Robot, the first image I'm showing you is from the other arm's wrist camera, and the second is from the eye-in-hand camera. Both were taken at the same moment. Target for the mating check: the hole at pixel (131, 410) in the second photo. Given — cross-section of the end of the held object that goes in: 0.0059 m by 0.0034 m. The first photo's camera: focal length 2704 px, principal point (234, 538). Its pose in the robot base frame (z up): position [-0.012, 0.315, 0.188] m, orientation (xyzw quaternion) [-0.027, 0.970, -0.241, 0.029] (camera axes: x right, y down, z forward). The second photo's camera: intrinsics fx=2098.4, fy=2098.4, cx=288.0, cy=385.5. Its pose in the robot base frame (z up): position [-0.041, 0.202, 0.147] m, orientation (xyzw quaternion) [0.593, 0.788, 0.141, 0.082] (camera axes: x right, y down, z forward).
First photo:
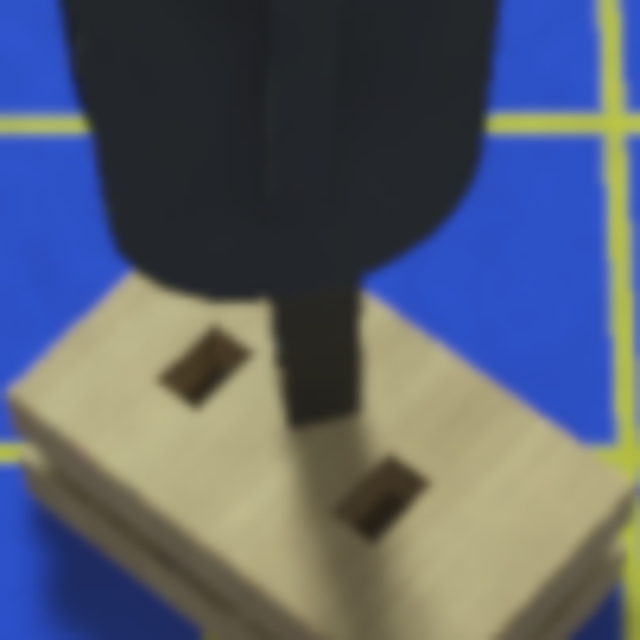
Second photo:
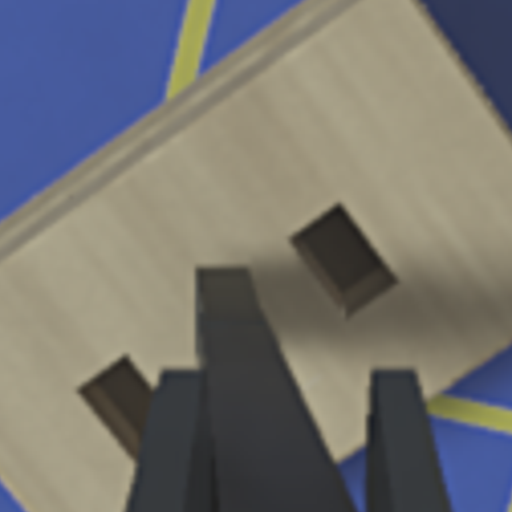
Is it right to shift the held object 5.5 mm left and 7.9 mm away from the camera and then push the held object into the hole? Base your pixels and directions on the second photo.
Not yet. Tilt the held object's back end 4° left and 2° toward the camera, pivoting on its tip. Turn it 36° counterclockwise, as seen from its back end. Then make that move, and push it straight in.
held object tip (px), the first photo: (321, 406)
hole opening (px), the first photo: (205, 367)
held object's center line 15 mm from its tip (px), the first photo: (313, 309)
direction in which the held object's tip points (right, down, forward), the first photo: [0.07, 0.40, 0.91]
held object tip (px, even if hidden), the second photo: (220, 303)
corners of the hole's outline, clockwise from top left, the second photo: (74, 389), (126, 352), (187, 430), (136, 466)
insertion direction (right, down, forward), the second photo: [-0.04, -0.32, 0.95]
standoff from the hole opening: 0.9 mm
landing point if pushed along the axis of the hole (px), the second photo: (220, 299)
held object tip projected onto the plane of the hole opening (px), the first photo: (321, 412)
